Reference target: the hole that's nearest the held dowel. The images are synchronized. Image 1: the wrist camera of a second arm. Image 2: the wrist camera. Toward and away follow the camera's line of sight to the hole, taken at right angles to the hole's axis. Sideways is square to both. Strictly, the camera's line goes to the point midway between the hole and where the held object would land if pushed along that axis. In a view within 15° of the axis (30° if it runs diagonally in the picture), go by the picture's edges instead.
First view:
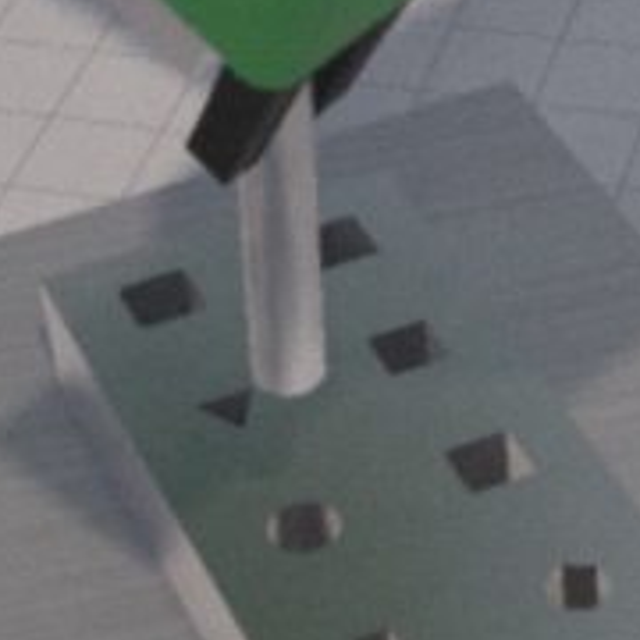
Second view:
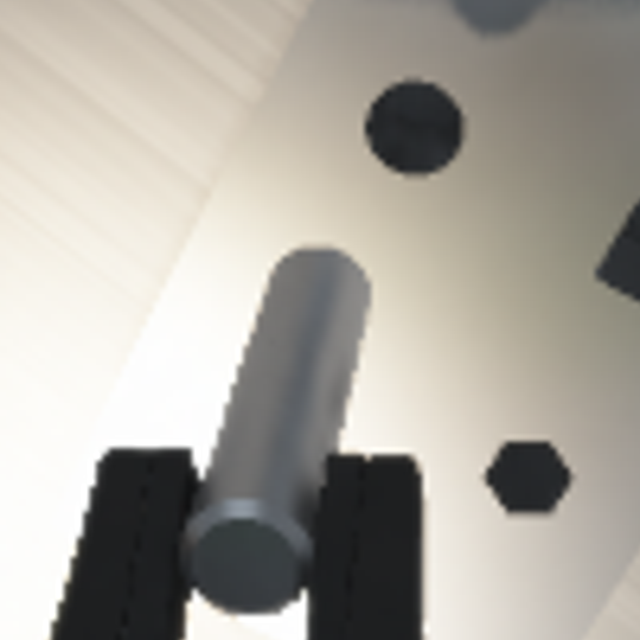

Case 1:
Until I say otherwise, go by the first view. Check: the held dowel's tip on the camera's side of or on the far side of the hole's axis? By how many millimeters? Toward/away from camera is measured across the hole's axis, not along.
Camera's side, 6 mm
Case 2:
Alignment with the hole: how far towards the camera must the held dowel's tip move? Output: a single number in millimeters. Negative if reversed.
-6
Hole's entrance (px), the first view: (304, 526)
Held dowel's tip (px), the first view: (288, 377)
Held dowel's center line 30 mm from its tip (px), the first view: (275, 149)
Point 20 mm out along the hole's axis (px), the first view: (287, 397)
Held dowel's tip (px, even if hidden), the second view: (319, 290)
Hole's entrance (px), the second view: (414, 128)
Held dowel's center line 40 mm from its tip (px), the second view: (248, 554)
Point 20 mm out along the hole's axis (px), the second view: (384, 201)
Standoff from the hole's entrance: 28 mm
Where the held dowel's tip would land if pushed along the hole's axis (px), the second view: (369, 177)
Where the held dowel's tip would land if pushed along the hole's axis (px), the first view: (312, 561)
